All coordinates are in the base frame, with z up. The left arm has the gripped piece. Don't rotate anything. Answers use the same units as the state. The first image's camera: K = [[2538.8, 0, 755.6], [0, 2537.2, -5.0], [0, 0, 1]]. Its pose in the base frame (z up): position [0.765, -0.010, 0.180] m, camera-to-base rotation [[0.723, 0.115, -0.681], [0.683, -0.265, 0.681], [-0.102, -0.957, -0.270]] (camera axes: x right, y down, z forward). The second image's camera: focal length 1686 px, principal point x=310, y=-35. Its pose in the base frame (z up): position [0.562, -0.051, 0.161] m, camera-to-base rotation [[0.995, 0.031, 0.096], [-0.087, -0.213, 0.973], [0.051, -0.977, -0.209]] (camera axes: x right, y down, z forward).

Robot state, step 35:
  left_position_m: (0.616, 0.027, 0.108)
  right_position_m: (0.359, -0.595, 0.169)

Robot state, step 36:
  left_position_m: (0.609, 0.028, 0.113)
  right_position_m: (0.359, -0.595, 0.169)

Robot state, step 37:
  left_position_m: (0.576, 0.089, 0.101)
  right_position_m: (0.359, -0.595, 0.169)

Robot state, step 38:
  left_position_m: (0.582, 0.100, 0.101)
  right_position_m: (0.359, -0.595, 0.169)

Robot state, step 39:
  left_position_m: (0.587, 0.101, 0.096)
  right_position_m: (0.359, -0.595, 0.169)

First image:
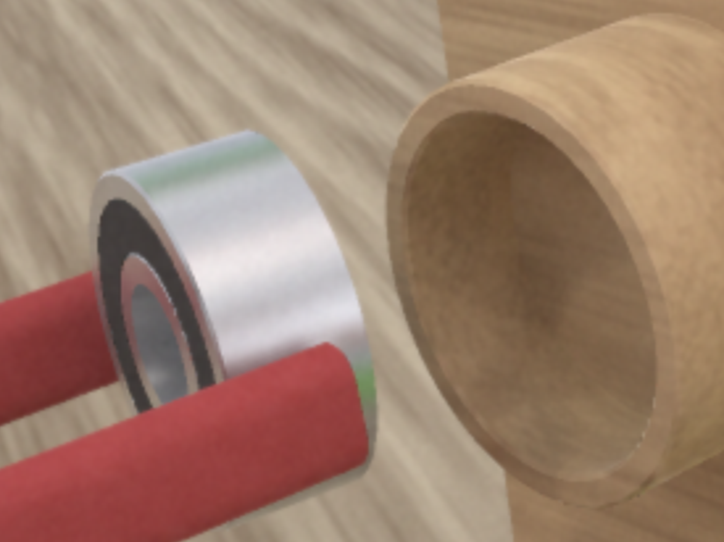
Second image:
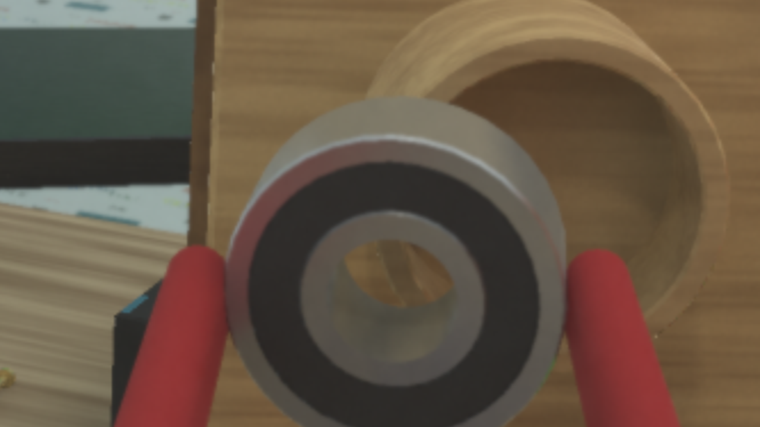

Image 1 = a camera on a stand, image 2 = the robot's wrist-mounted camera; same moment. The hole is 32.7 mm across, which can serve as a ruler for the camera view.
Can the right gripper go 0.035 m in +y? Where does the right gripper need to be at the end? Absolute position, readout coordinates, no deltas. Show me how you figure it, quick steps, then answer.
Now at (0.359, -0.595, 0.169)
Move by (0.000, 0.035, 0.000)
x: 0.359 + 0.000 = 0.359
y: -0.595 + 0.035 = -0.560
z: 0.169 + 0.000 = 0.169
So: (0.359, -0.560, 0.169)
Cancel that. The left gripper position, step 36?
(0.609, 0.028, 0.113)
